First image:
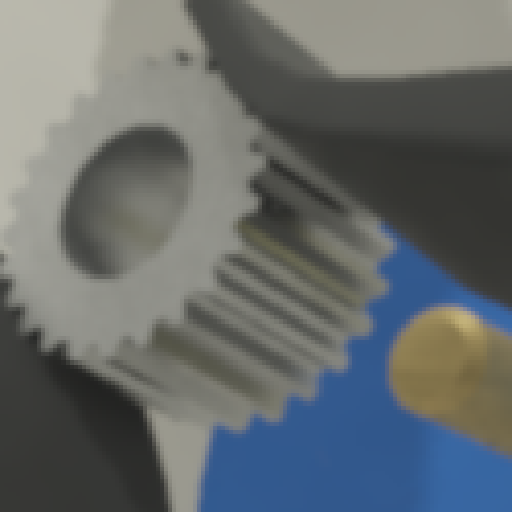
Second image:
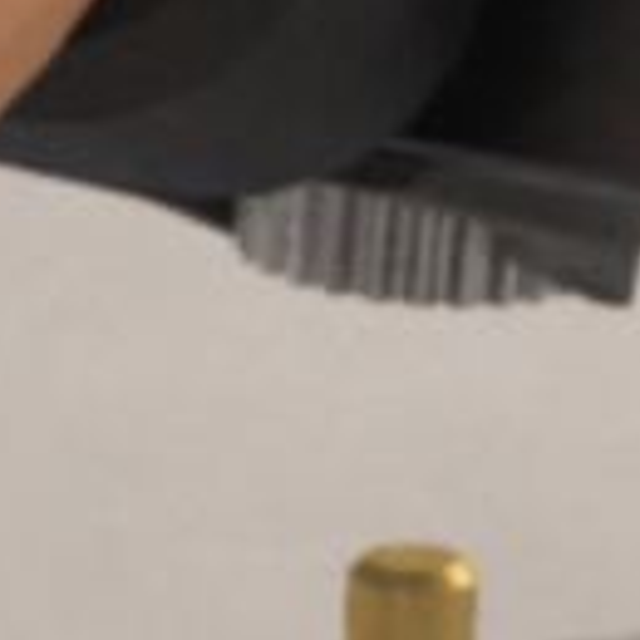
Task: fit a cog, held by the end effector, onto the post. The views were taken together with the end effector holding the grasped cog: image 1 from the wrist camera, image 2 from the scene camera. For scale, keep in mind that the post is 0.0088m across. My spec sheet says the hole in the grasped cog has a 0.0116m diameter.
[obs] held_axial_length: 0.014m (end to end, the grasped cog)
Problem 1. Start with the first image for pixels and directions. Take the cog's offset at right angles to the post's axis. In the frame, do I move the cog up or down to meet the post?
up
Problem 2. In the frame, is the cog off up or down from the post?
down
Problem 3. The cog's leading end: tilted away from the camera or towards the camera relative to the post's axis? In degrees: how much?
1° away
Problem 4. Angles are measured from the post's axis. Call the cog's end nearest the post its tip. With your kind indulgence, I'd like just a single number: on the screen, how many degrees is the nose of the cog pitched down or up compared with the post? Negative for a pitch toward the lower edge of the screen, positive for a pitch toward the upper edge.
-4°
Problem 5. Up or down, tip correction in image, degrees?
Up 4°
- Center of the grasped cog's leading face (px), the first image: [251, 279]
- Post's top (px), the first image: [428, 356]
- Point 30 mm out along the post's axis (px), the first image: [167, 224]
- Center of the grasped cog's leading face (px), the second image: [409, 262]
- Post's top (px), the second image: [412, 556]
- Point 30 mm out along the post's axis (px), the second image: [425, 117]
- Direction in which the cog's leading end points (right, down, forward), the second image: [-0.08, 0.93, 0.35]
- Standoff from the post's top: 20 mm
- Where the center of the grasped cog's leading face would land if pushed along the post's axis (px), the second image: [401, 555]
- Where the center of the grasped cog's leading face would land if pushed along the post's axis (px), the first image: [420, 363]
